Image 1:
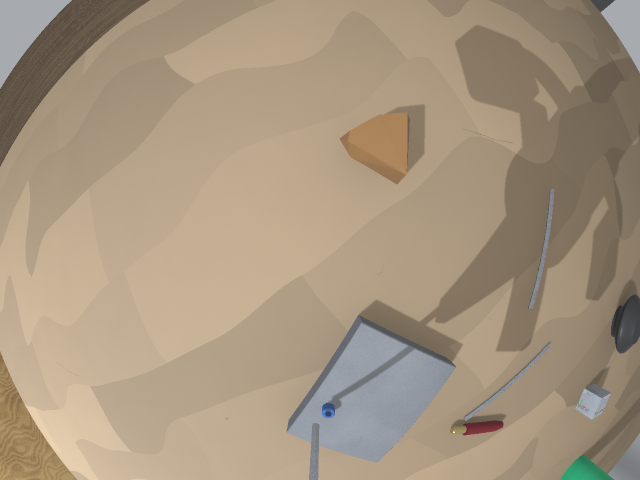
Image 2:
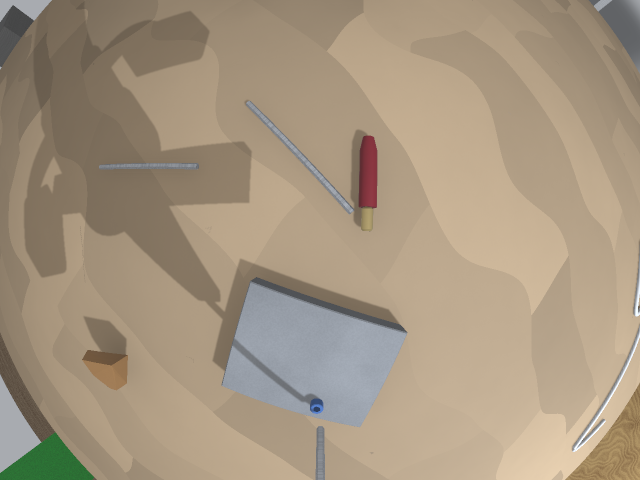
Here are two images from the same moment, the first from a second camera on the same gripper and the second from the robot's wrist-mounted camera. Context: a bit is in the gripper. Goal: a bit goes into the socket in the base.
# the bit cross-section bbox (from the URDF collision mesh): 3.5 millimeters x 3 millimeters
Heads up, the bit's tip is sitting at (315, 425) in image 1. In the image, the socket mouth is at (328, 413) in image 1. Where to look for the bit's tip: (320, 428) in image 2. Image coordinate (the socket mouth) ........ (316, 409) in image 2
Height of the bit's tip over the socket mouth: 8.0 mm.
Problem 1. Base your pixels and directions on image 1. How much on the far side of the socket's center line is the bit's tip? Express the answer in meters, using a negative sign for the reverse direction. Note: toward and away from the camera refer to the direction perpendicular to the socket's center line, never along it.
0.001
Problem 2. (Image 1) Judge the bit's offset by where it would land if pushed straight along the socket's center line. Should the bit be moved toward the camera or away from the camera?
toward the camera
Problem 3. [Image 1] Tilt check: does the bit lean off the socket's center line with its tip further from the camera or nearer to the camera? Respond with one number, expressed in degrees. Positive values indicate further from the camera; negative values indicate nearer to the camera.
0
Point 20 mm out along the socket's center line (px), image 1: (329, 440)
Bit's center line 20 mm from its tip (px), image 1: (314, 454)
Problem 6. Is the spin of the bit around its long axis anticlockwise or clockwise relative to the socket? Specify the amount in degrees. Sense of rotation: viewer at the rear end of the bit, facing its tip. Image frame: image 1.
Unclear from this view: somewhere between 4° clockwise and 28° anticlockwise. A closer look or another angle would help.
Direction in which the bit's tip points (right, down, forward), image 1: [0.01, 0.01, 1.00]
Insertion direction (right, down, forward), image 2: [0.00, -0.01, 1.00]
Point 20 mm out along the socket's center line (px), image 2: (315, 436)
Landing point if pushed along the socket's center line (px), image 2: (320, 417)
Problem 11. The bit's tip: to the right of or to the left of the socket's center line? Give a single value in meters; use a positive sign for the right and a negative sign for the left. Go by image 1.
-0.006
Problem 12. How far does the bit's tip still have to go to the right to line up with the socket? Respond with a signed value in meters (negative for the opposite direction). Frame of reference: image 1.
0.006
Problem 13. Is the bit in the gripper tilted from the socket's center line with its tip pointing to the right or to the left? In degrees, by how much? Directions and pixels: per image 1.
0°
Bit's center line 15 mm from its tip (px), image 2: (320, 450)
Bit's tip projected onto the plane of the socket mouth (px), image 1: (316, 415)
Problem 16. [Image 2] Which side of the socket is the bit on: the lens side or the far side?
the far side
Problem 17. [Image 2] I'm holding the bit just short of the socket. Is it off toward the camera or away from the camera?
It's off away from the camera.
